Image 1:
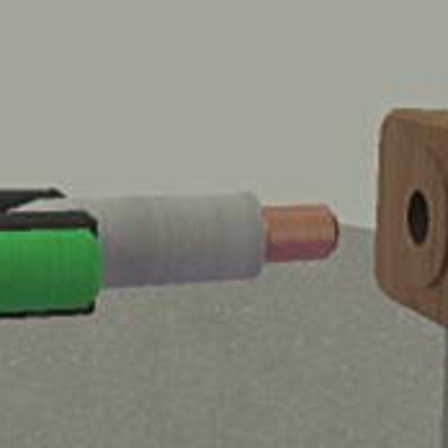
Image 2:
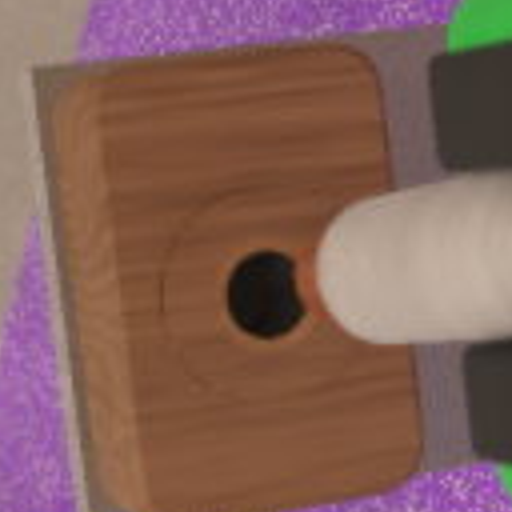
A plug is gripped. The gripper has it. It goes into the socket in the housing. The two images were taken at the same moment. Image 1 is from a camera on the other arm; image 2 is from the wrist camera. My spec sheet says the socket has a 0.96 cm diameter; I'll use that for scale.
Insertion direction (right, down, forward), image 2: [-0.33, -0.02, 0.94]
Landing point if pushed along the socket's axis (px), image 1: (422,228)
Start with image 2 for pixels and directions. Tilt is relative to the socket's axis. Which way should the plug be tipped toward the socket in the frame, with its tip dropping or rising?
rising
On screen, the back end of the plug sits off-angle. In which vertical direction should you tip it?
Down
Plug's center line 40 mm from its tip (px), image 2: (508,252)
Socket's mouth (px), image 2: (267,294)
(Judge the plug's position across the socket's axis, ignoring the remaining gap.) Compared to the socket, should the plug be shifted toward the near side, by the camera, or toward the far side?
Toward the near side, 1 mm.
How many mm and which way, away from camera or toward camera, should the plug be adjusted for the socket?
1 mm toward the camera.
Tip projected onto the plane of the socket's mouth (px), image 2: (278,274)
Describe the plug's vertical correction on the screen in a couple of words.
Move it down
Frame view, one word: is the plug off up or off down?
up
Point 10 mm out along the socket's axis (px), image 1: (362,219)
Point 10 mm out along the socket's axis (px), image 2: (299,297)
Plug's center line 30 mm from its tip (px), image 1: (152,240)
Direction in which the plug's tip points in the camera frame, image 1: [0.87, 0.02, 0.48]
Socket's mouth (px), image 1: (418,218)
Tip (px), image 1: (331,231)
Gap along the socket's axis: 16 mm
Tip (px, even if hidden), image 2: (332,277)
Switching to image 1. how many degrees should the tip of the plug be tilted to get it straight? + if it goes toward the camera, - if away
+3.9°
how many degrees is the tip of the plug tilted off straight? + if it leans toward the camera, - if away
-3.9°
